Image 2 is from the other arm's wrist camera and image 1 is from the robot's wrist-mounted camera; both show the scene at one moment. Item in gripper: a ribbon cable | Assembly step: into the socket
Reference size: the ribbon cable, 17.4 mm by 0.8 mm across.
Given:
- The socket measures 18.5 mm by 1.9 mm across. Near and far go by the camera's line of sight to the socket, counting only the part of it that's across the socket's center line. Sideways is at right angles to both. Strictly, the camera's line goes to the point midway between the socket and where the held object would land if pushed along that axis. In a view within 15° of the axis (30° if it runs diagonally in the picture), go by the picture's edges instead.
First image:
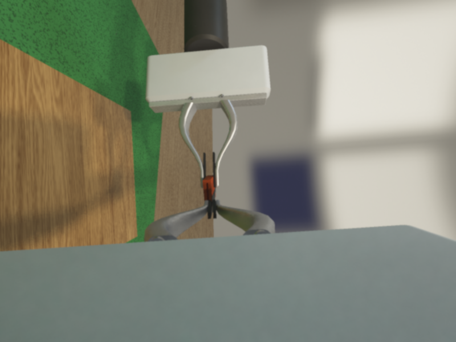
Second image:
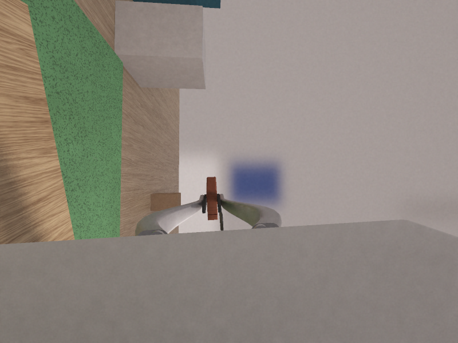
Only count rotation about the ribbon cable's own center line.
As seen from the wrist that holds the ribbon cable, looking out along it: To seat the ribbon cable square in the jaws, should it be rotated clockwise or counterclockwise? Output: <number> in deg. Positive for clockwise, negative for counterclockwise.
-6

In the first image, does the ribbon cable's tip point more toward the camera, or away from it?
away

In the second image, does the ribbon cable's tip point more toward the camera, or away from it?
toward

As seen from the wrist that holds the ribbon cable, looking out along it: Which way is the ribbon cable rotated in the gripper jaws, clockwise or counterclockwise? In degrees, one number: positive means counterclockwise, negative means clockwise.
-6
